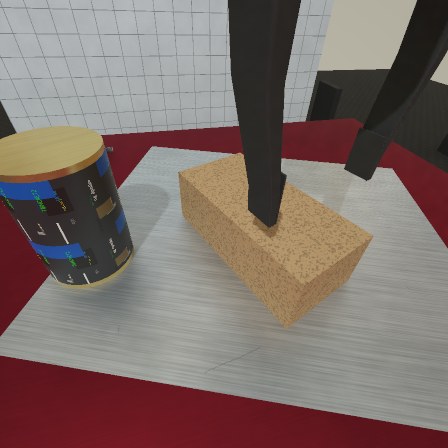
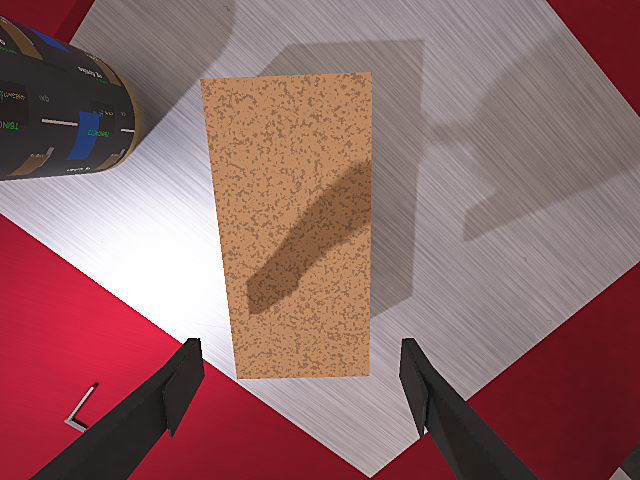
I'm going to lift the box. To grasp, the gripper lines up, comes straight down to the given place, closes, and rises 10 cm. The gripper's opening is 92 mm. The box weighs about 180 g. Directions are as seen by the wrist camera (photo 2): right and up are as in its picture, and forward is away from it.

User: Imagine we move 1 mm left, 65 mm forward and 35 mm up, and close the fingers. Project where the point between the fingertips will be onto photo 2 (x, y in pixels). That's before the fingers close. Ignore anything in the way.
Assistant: (305, 269)

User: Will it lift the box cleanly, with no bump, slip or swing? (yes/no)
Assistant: yes

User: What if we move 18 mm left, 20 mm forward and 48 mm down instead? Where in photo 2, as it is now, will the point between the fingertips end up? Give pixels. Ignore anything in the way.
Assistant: (269, 432)

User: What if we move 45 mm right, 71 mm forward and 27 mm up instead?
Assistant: (373, 280)

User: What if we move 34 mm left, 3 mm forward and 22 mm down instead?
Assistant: (231, 400)

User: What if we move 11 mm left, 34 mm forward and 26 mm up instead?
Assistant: (285, 290)

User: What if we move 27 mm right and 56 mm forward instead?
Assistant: (348, 324)

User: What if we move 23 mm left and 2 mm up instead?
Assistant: (252, 354)

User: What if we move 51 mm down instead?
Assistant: (301, 467)

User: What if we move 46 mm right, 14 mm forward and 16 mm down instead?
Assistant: (392, 378)
